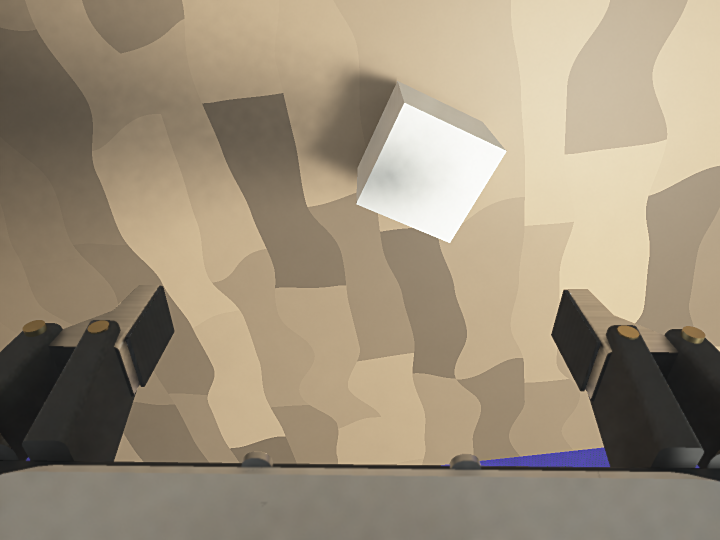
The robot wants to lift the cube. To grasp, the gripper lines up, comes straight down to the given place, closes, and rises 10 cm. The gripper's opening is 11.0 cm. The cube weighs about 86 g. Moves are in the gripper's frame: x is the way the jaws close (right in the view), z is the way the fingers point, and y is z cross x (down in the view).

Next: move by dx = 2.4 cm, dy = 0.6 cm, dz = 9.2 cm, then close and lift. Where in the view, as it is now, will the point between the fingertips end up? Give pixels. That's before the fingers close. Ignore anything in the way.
(415, 201)

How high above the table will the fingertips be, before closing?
3.2 cm

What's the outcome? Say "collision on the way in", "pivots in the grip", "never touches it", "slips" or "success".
success

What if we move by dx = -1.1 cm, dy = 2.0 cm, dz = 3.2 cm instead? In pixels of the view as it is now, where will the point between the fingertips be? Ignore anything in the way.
(331, 302)

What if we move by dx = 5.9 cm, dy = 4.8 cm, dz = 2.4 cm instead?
(518, 376)
